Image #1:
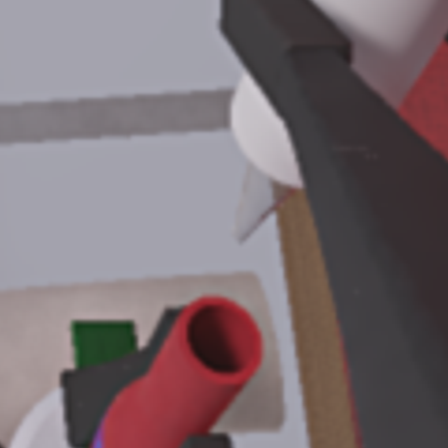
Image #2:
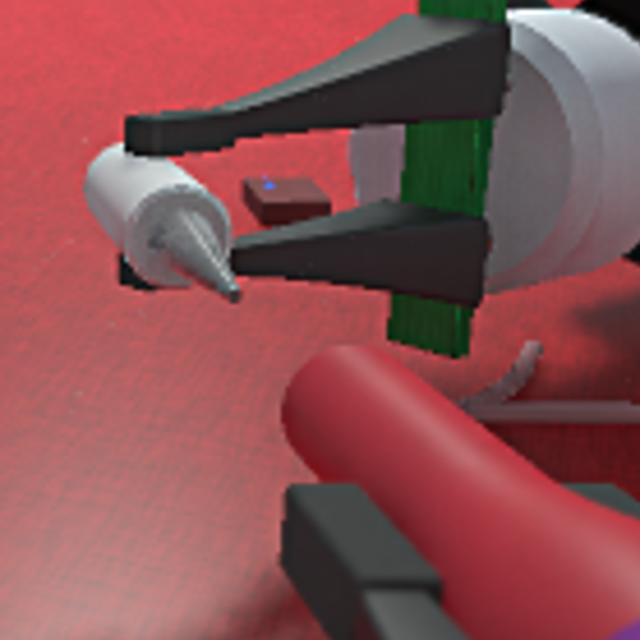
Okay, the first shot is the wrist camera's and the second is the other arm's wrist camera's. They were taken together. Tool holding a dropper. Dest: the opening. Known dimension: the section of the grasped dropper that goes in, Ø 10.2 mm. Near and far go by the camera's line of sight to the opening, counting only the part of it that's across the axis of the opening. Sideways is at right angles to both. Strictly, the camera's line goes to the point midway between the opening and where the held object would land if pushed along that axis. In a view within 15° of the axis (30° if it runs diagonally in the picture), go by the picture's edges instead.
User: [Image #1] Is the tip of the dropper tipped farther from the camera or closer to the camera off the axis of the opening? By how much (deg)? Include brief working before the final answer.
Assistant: Tip at (239, 235)
50 mm back along its center line: (326, 71)
If it were straight, that would be at (334, 70)
The difference has a component of 4.5 px closer to the camera
At about 6.57 px/mm, that's 4.5 / 6.57 = 0.7 mm
Its back end leans asin(0.7 / 50) = 1° that way, so its tip points farther from the camera
Answer: 1 deg farther
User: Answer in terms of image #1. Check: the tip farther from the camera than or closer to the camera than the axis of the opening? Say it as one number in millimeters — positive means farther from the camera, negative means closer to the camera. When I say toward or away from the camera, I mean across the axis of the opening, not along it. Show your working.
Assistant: Image #1: tip at (239, 235), opening at (220, 338)
Image #2: tip at (235, 296), opening at (348, 409)
Let g be the gap along the axis, d the offset away from image #1's camera, and s the offset to the right in image #1
s ≈ -5.7 mm
In image #1 it looks 14.1 mm out along the axis: 0.4 g + 0.92 d + 0.03 s = 14.1
In image #2 it looks -0.4 mm across the axis (down is positive): 0.99 d + 0.11 s = -0.4
Solving: g = 35.2 mm, d = 0.2 mm
Answer: 0.2
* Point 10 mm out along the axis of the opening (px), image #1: (233, 318)
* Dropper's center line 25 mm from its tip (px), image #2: (193, 253)
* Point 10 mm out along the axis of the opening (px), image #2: (320, 382)
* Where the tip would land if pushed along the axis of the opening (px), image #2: (316, 373)
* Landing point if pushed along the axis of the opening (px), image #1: (192, 316)
